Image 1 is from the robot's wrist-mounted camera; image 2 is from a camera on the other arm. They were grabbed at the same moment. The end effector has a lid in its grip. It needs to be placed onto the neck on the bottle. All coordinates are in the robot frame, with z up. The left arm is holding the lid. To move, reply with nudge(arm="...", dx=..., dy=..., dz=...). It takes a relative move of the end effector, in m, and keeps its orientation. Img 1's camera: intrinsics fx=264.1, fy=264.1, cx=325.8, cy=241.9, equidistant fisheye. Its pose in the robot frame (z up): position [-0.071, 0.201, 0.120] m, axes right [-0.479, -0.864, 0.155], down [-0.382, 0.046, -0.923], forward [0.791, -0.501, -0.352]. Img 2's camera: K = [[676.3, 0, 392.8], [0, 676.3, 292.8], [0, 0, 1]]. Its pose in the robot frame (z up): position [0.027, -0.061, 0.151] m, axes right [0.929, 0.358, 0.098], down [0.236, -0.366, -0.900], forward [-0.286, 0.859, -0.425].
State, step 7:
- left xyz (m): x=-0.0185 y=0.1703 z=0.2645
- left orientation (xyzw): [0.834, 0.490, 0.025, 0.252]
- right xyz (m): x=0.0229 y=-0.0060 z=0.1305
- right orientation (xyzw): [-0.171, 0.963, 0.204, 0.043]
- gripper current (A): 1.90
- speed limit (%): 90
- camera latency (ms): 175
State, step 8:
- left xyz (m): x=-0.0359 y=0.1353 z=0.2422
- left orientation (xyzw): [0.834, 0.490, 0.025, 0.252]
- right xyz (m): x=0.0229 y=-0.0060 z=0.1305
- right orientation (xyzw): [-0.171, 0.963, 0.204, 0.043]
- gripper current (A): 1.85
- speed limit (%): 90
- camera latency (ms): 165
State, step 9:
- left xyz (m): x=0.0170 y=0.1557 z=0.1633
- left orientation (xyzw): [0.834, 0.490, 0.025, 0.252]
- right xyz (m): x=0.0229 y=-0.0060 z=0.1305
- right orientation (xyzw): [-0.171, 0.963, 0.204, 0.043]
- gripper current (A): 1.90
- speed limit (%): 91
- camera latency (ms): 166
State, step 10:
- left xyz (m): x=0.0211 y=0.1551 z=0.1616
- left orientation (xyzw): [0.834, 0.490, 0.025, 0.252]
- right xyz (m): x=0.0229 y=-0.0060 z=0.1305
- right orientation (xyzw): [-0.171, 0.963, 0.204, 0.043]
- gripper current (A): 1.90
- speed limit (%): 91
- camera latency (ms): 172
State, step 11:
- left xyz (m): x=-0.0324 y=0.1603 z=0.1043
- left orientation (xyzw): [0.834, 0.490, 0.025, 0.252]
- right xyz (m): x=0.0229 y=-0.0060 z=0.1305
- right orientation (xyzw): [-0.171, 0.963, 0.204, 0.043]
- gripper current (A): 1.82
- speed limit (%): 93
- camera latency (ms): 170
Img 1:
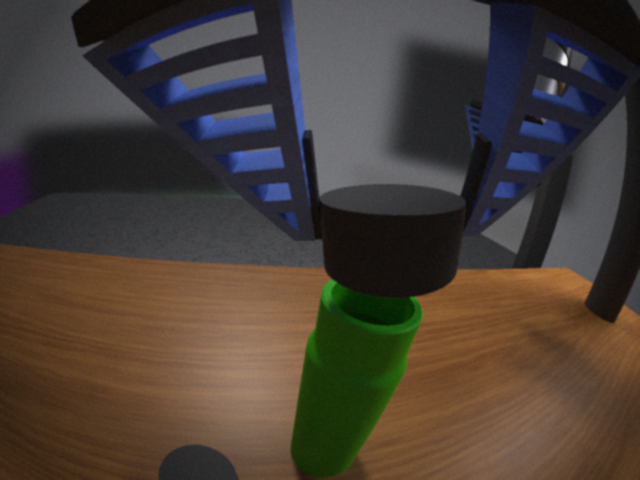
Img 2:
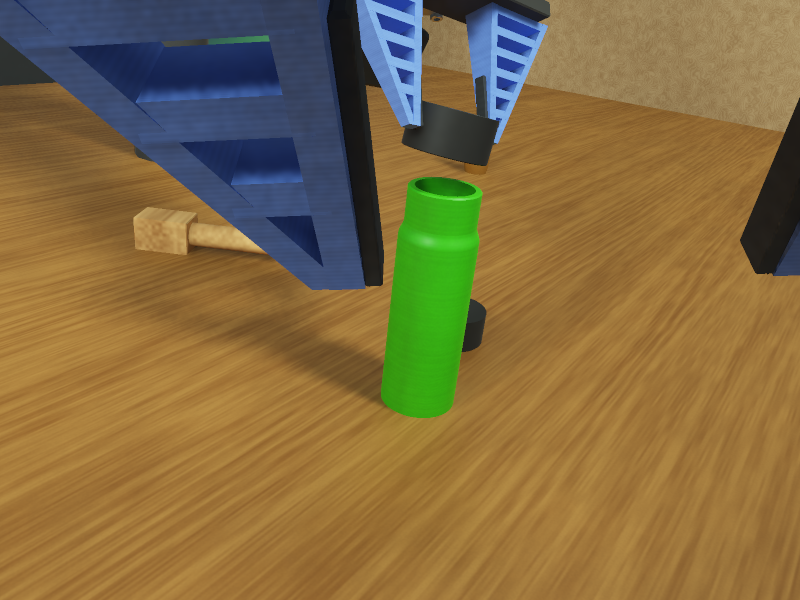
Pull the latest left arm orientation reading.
[0.834, 0.490, 0.025, 0.252]
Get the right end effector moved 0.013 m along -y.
nudge(arm="right", dx=0.0000, dy=-0.0130, dz=0.0000)
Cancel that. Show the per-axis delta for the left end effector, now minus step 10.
x=-0.0535 y=0.0052 z=-0.0573
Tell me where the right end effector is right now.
x=0.0229 y=-0.0060 z=0.1305
